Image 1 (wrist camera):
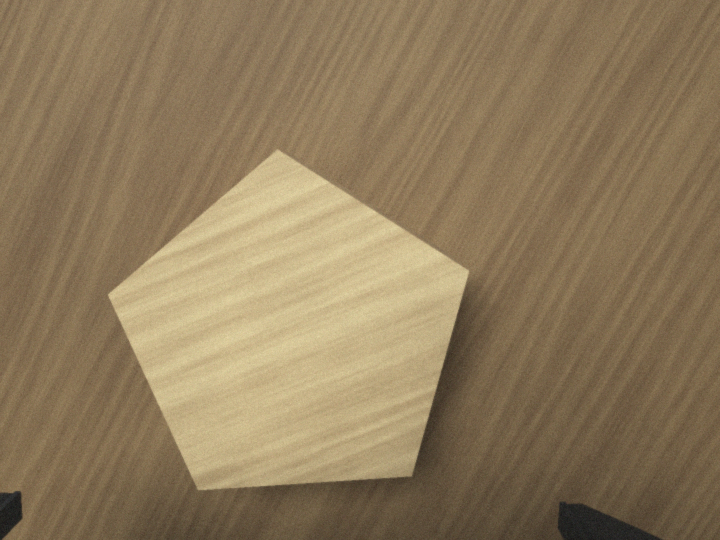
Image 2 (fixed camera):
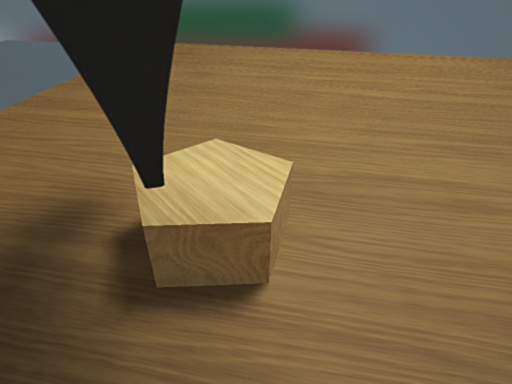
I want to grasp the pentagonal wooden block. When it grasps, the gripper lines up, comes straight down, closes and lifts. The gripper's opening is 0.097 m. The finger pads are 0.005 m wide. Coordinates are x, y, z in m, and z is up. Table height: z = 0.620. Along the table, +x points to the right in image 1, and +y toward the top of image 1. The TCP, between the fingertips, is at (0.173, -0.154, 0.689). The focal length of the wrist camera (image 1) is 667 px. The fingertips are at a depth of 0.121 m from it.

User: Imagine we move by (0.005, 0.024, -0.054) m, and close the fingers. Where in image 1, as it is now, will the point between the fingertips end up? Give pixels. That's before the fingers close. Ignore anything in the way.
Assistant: (329, 317)

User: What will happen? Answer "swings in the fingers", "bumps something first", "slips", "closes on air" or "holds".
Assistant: holds
